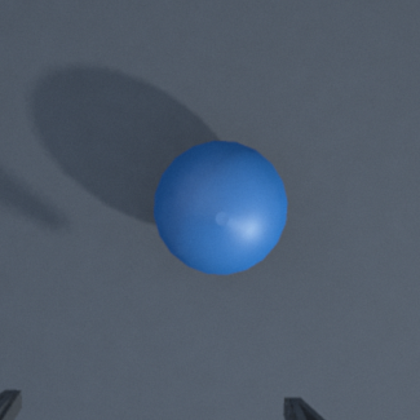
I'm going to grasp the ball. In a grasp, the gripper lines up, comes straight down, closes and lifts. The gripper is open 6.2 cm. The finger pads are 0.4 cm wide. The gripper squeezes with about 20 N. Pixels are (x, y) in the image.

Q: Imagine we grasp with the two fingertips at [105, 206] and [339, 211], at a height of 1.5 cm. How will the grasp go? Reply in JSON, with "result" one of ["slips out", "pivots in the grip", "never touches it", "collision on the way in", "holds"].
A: {"result": "holds"}
